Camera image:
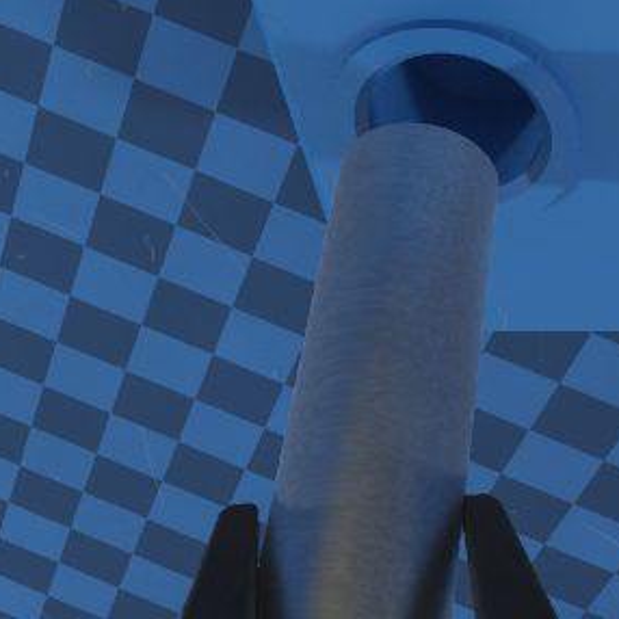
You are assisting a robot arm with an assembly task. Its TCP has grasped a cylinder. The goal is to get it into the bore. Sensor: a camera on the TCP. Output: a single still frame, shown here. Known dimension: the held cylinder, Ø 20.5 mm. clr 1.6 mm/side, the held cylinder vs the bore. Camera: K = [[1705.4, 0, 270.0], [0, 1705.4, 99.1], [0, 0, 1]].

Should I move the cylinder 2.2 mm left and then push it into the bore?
No. That move goes the wrong way. Tilt the cylinder's tail end 6.6° left and 3.7° to the near side, pivoting on its tip. Shift the cylinder 2.2 mm right. Then guide it straight in.
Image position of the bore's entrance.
(451, 131)
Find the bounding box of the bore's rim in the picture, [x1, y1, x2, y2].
[365, 60, 540, 198]
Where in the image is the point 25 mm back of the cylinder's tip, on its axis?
(394, 333)
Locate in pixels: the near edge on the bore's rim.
(472, 65)
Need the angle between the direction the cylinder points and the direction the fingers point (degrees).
27.7
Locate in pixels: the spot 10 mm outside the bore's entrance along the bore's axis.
(436, 180)
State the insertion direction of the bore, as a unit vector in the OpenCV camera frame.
[0.27, -0.61, 0.74]
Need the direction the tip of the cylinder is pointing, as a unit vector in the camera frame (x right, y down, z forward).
[0.17, -0.69, 0.70]
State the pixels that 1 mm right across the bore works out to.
7.6
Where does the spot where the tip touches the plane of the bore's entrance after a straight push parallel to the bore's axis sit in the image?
(436, 123)
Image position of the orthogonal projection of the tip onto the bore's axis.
(433, 188)
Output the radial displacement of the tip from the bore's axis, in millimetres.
2.3
